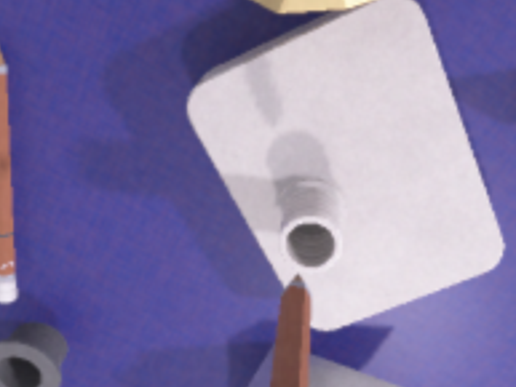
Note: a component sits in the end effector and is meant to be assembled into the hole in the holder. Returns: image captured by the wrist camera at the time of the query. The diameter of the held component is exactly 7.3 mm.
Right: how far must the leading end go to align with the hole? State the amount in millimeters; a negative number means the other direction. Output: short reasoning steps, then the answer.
Leading end at (298, 275), hole at (310, 245)
Gap along the axis ≈ 14.8 mm
Pushed straight in, it lands at (300, 249)
Its miss has a component of 9.2 px left
Scale that way ≈ 3.64 px/mm
Offset = 9.2 / 3.64 = 2.5 mm
Final answer: 2.5
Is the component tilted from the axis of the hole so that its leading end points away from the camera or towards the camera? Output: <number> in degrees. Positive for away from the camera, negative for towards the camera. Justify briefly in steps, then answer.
Leading end at (298, 275)
30 mm back along its center line: (292, 342)
If it were straight, that would be at (292, 342)
The difference has a component of 0.0 px towards the camera
At about 3.85 px/mm, that's 0.0 / 3.85 = 0.0 mm
Its tail end leans asin(0.0 / 30) = 0° that way
Final answer: 0
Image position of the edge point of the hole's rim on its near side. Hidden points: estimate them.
(311, 222)
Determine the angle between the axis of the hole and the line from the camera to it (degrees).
26°
